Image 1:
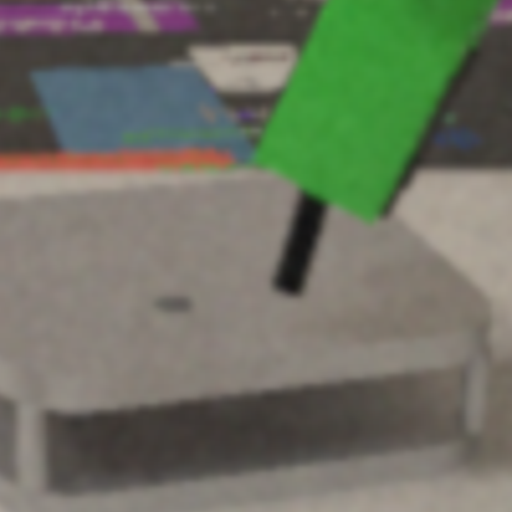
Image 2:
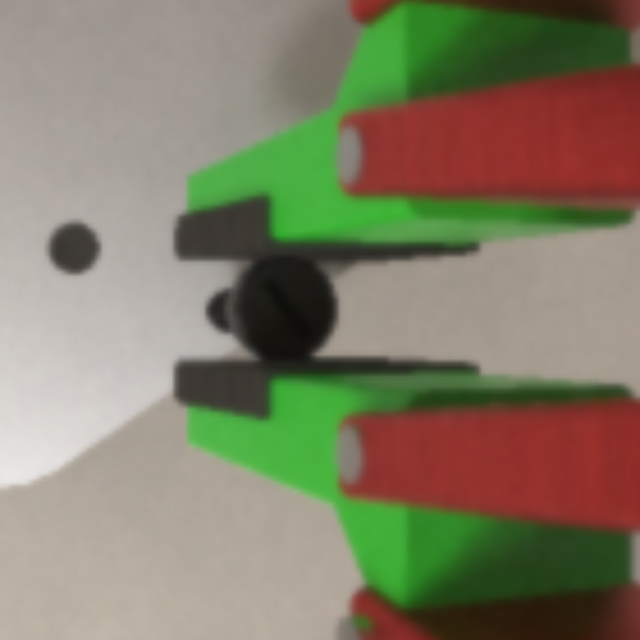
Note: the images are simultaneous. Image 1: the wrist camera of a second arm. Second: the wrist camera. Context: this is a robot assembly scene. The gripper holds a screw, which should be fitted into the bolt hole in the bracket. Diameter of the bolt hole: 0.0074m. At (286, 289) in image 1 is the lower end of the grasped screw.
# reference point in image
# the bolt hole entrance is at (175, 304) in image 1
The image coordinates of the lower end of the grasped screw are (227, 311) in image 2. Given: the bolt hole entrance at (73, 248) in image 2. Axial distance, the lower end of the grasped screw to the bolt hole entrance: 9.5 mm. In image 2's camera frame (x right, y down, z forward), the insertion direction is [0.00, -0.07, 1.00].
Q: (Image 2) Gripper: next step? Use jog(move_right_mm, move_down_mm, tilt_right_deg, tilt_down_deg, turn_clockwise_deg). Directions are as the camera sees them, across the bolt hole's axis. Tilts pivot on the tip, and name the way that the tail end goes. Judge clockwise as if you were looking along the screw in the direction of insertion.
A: jog(-21.8, -8.1, -12, 4, 0)

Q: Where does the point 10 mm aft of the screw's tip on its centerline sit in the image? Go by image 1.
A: (303, 235)

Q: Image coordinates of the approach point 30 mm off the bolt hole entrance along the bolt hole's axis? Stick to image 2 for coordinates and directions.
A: (35, 253)

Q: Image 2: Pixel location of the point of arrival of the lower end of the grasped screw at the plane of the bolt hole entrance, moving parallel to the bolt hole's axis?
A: (229, 306)

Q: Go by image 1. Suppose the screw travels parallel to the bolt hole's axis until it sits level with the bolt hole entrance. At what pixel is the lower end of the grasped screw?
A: (284, 340)

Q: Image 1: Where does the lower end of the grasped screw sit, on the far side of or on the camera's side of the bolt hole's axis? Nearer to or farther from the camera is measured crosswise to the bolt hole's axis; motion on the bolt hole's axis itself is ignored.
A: camera's side

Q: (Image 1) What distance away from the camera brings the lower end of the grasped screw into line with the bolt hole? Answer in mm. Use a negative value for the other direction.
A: 13.4
